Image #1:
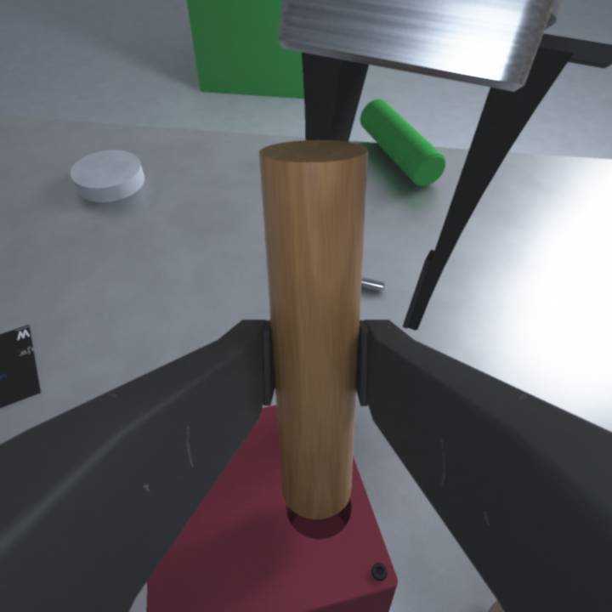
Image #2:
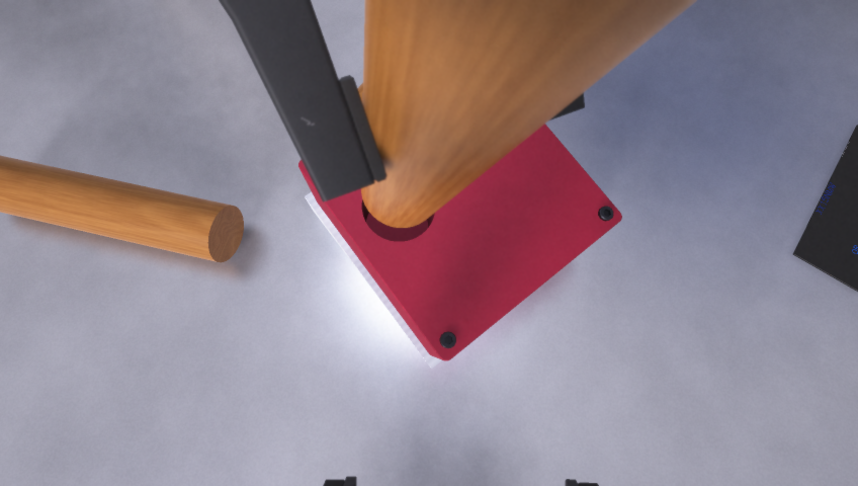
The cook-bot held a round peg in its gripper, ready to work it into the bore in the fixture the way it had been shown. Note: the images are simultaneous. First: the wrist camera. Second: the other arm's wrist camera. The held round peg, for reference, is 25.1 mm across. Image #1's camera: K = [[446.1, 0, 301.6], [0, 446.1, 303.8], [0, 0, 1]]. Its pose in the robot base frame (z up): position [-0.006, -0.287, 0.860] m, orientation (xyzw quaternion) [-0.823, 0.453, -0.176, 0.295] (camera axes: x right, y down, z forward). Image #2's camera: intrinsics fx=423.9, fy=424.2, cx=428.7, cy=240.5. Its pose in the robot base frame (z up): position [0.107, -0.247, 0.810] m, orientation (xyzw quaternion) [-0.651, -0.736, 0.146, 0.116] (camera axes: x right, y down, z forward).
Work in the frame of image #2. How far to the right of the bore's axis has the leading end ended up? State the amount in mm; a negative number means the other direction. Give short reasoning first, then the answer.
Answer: Leading end at [401, 188], bore at [398, 205]
Gap along the axis ≈ 14.8 mm
Pushed straight in, it lands at [400, 202]
Its miss has a component of 0.8 px to the right
Scale that way ≈ 2.89 px/mm
Offset = 0.8 / 2.89 = 0.3 mm
Final answer: +0.3
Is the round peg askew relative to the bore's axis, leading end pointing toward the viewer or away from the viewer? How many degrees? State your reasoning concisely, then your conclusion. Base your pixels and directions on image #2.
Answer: Leading end at [401, 188]
50 mm back along its center line: [426, 137]
If it were straight, that would be at [409, 101]
The difference has a component of 32.0 px toward the viewer
At about 4.58 px/mm, that's 32.0 / 4.58 = 7.0 mm
Its tail end leans asin(7.0 / 50) = 8° that way, so its leading end points away from the viewer
Final answer: Away, 8°
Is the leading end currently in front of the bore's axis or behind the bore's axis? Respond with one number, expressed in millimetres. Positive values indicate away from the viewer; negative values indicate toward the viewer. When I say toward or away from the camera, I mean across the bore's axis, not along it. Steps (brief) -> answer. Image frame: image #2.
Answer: Image #2: leading end at [401, 188], bore at [398, 205]
Image #1: leading end at [316, 487], bore at [318, 505]
Let g be the gap along the axis, d the offset away from image #2's camera, and s the offset to the right in image #2
s ≈ 0.3 mm
In image #2 it looks 5.6 mm out along the axis: 0.3 g + 0.95 d = 5.6
In image #1 it looks 5.8 mm out along the axis: 0.44 g - 0.8 d + 0.4 s = 5.8
Solving: g = 15.0 mm, d = 1.2 mm
Final answer: +1.2
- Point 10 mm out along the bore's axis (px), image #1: [318, 492]
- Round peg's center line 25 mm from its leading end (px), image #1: [316, 439]
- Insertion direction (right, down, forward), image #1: [0.02, 0.77, 0.63]
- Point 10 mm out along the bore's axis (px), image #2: [399, 196]
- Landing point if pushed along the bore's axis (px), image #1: [316, 507]
